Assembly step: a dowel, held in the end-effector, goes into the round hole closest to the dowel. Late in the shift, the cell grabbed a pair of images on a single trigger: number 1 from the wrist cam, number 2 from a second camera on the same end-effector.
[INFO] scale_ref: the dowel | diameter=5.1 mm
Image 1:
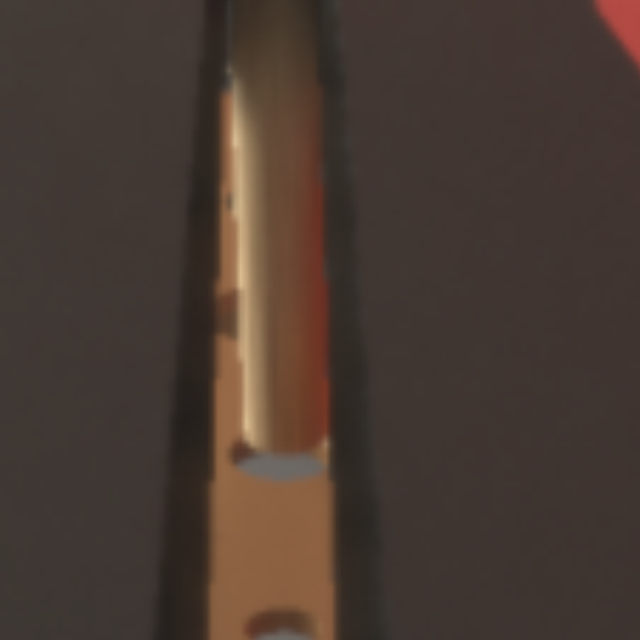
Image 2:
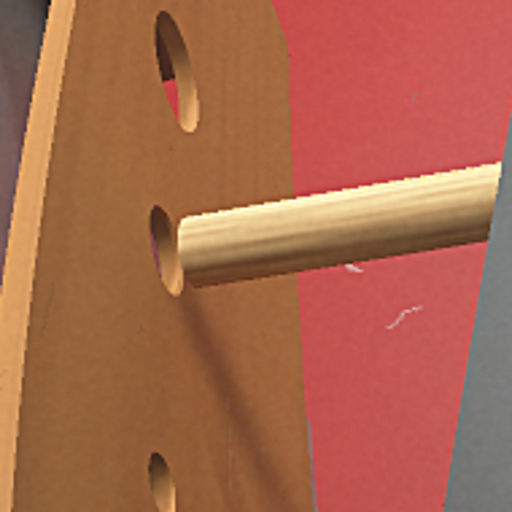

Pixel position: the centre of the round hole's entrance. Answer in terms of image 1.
[282, 453]
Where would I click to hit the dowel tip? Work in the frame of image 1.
[286, 431]
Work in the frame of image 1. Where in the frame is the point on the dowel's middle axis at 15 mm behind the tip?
[280, 224]
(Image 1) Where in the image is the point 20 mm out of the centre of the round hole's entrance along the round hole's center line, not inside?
[282, 159]
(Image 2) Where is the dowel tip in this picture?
[192, 252]
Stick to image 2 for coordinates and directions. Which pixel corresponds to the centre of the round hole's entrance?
[166, 250]
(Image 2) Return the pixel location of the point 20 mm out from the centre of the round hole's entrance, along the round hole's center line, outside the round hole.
[433, 187]
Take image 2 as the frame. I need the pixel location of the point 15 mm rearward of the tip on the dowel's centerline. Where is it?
[391, 219]
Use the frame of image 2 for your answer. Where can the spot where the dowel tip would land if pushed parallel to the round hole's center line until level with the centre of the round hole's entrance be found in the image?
[167, 258]
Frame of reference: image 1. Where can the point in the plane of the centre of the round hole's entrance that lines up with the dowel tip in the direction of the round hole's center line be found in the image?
[286, 458]
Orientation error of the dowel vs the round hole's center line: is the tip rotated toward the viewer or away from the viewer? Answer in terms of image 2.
Away
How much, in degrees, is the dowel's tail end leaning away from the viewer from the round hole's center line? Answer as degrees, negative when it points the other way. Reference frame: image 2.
-5
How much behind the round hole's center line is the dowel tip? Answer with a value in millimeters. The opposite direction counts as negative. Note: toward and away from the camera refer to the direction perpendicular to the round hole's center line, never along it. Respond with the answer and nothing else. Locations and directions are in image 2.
-0.2
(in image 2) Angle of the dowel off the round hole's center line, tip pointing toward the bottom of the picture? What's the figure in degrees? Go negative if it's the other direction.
-3
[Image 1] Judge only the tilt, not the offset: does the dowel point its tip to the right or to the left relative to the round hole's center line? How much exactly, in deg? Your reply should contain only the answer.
2 degrees right
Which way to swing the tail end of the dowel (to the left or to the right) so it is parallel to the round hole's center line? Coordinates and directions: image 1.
Right
